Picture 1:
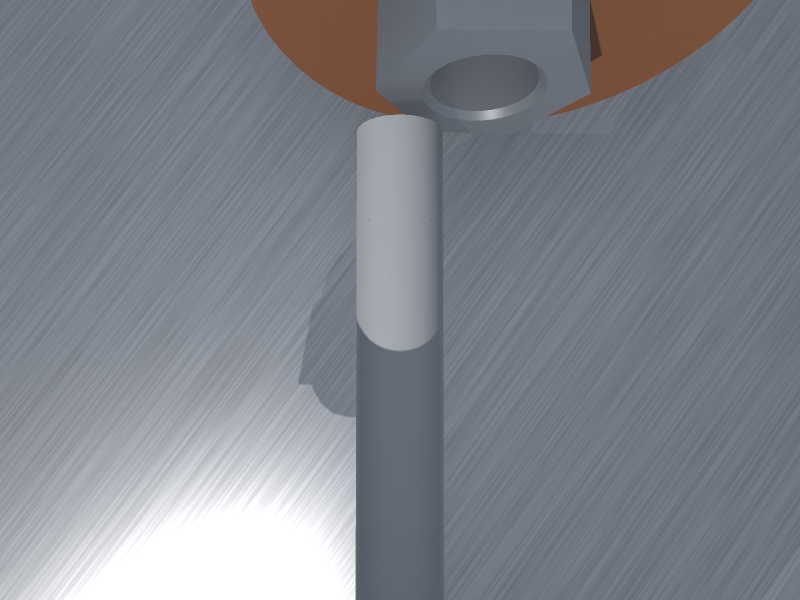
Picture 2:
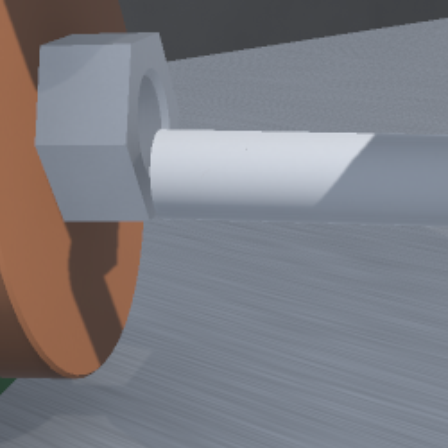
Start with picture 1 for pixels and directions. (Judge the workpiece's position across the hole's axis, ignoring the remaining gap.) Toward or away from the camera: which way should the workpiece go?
Toward the camera
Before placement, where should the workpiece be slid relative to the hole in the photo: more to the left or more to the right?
It should be slid more to the right.
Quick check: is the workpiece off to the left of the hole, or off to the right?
It's off to the left.
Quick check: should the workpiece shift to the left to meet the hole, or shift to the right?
It should shift to the right.
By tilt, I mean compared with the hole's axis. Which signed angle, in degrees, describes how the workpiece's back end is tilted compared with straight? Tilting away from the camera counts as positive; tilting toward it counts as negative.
+1.9°
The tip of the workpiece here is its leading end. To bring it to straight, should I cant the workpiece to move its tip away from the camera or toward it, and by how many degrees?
Tip away from the camera, 1.9°
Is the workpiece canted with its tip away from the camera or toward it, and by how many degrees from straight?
Tip toward the camera, 1.9°
